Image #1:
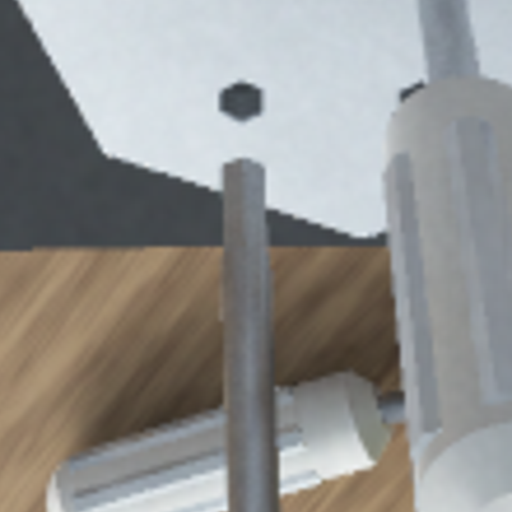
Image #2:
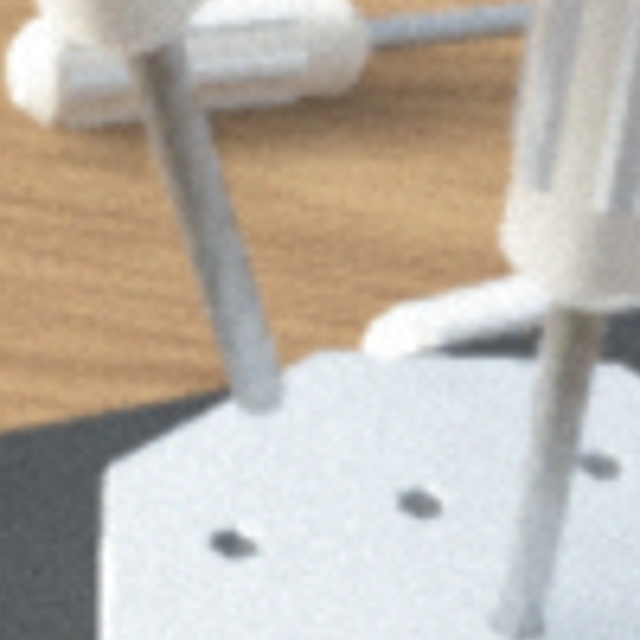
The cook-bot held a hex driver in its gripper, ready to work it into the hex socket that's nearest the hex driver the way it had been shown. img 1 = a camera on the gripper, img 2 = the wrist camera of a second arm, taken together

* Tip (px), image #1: x=242, y=169
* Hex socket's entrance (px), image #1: x=242, y=101
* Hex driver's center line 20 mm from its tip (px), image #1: x=248, y=357
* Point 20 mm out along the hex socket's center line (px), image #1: x=243, y=219
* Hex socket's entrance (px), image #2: x=234, y=542
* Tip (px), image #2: x=264, y=400
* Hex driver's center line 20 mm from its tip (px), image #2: x=203, y=209
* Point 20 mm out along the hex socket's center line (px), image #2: x=255, y=338
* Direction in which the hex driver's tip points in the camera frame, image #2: [0.25, 0.57, 0.78]
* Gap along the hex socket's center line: 13.9 mm
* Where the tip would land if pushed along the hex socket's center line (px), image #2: x=249, y=539
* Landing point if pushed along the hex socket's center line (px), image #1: x=242, y=89
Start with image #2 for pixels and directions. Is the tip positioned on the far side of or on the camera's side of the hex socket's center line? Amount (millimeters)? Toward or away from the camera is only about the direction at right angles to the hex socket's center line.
0.6 mm to the far side
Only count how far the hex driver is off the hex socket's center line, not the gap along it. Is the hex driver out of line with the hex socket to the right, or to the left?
right
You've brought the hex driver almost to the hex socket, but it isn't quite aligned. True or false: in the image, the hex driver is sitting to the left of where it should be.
False
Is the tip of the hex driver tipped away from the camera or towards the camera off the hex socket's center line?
Away
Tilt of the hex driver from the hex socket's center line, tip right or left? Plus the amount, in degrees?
17° right
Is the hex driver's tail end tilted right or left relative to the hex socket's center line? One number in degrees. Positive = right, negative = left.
-17
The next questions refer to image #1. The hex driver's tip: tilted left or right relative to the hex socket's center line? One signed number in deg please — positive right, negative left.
-1
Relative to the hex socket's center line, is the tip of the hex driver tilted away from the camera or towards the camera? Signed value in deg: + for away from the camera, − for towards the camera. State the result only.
-20
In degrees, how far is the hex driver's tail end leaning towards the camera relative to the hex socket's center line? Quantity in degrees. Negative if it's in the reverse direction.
-20
